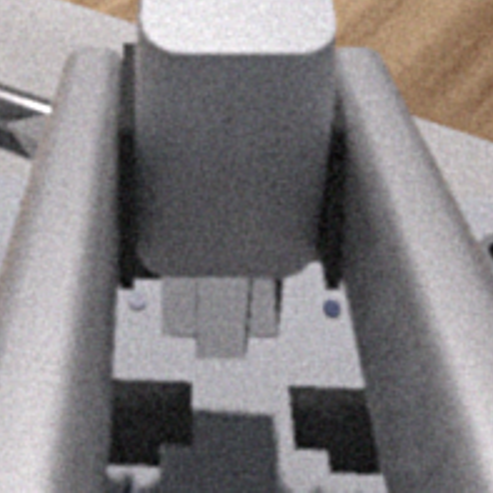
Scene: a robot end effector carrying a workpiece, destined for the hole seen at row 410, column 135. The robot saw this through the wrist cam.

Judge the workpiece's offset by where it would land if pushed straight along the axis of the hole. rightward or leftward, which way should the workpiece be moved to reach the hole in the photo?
leftward

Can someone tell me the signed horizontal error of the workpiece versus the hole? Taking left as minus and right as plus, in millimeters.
+7.1 mm

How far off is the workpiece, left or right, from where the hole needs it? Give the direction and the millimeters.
7.1 mm right

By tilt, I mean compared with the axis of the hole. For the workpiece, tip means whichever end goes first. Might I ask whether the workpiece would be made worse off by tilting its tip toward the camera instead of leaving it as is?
No

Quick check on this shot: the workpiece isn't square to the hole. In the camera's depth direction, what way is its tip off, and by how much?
Away from the camera, 5°

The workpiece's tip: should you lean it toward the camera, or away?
toward

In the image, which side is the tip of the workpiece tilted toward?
Right

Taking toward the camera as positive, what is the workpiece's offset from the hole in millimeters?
-5.0 mm
